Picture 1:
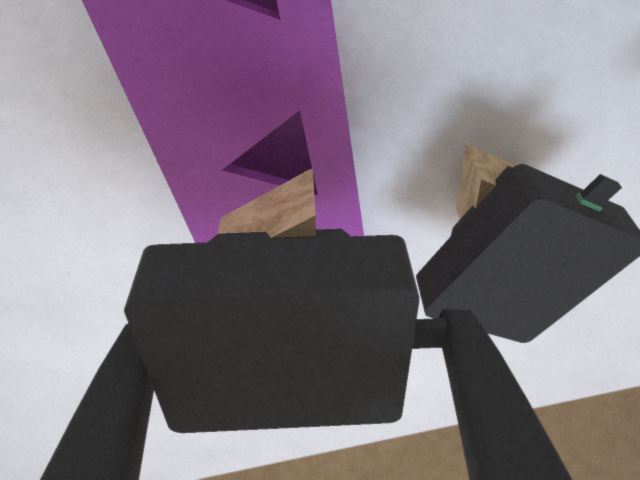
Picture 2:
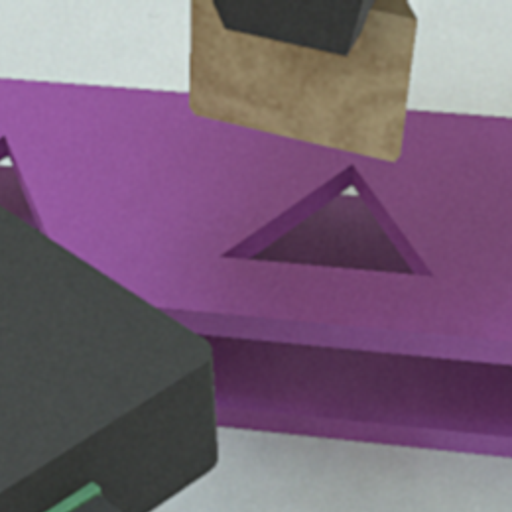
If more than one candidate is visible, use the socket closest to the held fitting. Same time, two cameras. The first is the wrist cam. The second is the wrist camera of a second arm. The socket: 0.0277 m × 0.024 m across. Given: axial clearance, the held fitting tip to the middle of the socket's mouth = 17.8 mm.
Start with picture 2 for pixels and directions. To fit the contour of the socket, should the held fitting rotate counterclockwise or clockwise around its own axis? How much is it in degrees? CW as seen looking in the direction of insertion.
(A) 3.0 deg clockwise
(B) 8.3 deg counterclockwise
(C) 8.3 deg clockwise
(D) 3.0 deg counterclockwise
B
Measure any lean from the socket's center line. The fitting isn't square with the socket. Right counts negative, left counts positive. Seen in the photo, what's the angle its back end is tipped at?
-4.4°
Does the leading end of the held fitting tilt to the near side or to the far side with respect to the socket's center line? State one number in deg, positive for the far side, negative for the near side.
0.9
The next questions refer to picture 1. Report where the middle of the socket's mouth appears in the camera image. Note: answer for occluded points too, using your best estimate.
[279, 160]
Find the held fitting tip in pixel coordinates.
[283, 213]
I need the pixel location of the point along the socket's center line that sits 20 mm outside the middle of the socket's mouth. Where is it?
[279, 210]
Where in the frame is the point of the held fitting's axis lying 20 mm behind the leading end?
[282, 269]
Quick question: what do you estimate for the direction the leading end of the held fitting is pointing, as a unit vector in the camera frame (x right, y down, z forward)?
[-0.04, -0.64, 0.76]
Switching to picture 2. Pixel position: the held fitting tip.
[311, 108]
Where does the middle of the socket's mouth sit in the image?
[335, 230]
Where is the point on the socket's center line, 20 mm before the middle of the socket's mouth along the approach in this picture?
[335, 93]
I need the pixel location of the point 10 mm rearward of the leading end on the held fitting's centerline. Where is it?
[317, 33]
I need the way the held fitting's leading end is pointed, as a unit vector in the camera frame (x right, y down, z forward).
[-0.07, 0.70, 0.71]
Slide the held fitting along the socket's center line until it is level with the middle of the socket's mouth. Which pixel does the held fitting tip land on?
[312, 229]
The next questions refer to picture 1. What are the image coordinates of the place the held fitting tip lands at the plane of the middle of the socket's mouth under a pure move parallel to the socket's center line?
[283, 169]
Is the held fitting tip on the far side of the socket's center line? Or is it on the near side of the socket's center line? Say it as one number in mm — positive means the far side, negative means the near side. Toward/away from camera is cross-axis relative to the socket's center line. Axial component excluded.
2.8
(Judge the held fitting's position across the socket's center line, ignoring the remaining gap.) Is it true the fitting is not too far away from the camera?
No
